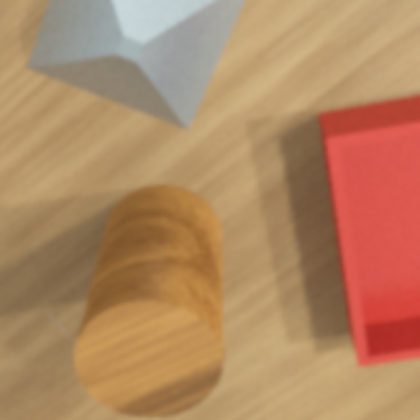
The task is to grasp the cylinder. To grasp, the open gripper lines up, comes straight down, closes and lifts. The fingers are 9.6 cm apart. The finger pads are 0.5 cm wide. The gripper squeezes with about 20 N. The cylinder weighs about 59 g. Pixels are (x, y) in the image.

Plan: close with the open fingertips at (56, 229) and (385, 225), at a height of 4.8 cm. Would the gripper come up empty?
Yes
